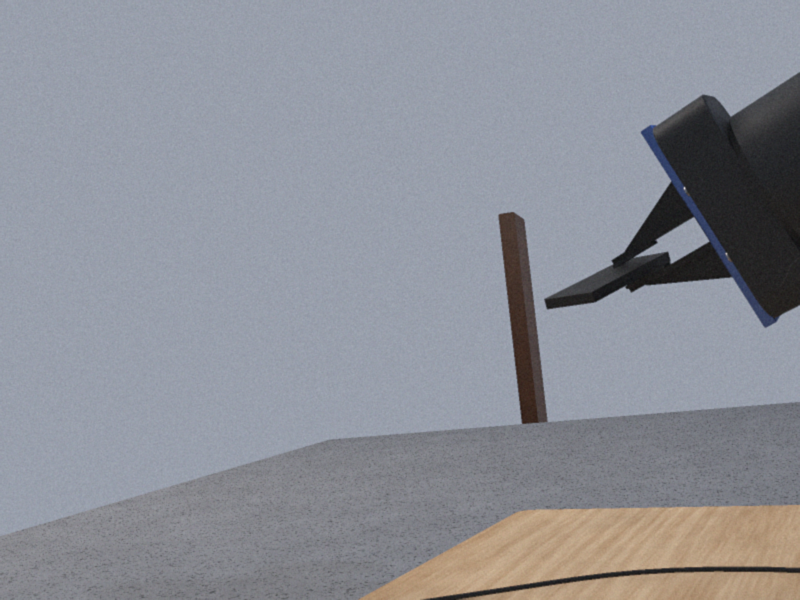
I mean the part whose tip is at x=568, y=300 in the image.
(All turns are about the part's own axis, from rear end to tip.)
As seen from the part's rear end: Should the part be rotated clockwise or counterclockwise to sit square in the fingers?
Clockwise
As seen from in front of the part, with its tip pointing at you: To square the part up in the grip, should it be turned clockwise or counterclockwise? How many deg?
18.6° counterclockwise
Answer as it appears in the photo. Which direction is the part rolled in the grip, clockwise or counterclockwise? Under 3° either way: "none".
Clockwise
